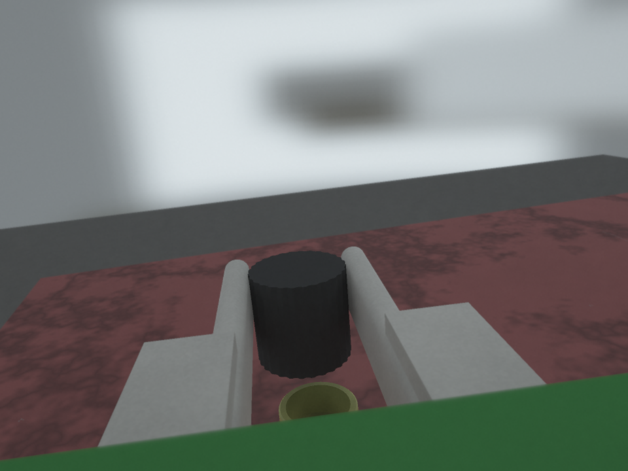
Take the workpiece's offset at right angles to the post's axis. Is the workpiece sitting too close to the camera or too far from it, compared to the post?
Too far
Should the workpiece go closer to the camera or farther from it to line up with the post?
Closer
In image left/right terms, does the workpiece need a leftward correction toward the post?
No
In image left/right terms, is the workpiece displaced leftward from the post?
Yes
